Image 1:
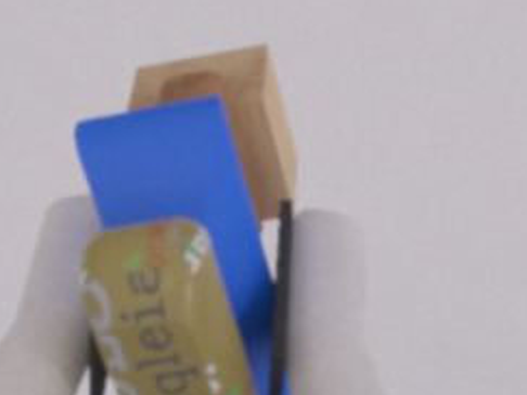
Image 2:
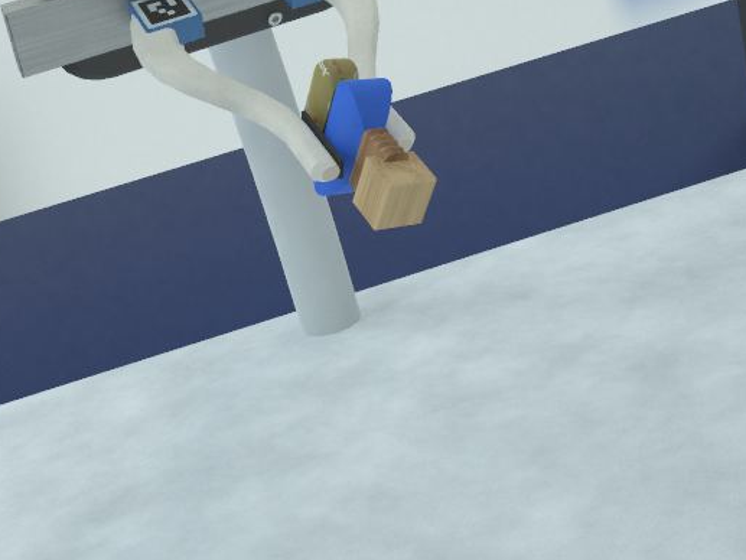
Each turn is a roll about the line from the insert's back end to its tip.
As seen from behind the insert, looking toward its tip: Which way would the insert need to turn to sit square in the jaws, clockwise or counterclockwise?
Clockwise
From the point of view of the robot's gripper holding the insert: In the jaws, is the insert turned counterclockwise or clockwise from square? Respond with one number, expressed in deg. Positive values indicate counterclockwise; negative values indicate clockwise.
+16.4
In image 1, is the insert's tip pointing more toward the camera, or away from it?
Away
